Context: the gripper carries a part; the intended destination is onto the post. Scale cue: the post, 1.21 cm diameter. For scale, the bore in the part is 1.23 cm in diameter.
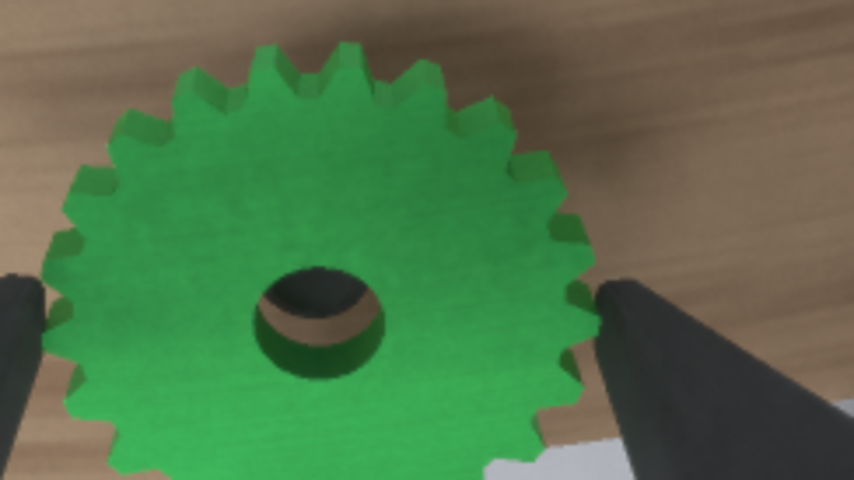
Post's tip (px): (309, 273)
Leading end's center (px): (319, 291)
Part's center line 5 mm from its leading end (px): (319, 313)
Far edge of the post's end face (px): (300, 309)
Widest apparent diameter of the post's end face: 86 px
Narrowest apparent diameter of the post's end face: 75 px
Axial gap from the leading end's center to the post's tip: 2.7 mm
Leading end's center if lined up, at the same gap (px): (306, 284)
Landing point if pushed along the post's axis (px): (322, 280)

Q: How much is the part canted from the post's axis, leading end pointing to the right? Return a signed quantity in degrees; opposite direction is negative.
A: -6

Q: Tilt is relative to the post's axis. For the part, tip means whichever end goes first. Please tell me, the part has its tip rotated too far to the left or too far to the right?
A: Too far to the left.

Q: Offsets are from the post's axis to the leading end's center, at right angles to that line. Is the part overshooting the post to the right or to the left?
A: right

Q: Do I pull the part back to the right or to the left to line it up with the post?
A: left
